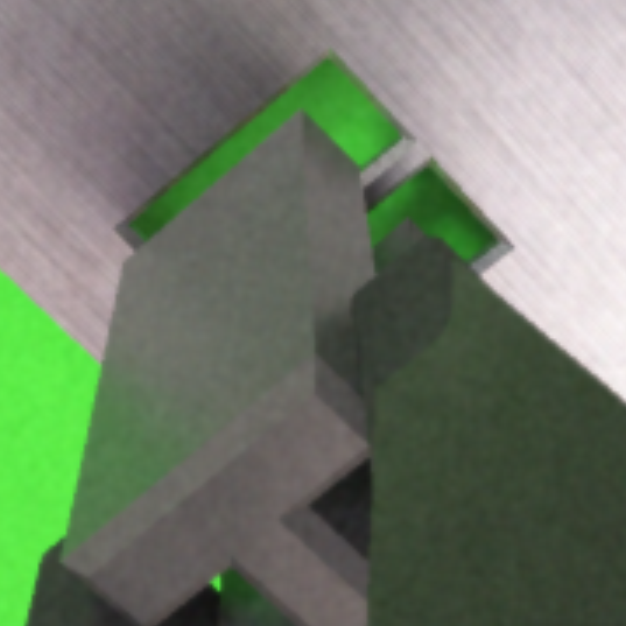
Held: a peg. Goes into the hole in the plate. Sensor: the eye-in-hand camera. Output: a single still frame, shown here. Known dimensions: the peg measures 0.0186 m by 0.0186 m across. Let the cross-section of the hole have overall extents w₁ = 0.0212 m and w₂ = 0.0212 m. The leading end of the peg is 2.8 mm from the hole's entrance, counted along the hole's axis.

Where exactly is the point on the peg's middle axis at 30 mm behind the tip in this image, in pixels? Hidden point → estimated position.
(302, 507)
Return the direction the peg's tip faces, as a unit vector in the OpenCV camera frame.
[-0.01, -0.28, 0.96]
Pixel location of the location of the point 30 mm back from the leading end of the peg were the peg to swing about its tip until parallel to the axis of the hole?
(309, 504)
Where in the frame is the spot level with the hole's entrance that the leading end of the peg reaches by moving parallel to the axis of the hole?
(292, 244)
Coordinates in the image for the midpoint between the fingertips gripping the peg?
(295, 461)
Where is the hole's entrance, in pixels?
(315, 238)
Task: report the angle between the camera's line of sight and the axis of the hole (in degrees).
27°
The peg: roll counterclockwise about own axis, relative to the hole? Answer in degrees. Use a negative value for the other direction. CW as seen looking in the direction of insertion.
1
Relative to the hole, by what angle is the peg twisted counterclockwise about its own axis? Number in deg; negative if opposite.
1
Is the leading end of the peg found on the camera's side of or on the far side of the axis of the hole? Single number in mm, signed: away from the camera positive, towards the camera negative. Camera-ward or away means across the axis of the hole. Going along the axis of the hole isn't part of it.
0
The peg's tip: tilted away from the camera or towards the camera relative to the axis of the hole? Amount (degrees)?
0°
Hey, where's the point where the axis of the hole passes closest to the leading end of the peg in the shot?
(316, 254)
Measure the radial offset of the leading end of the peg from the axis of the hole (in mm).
2 mm
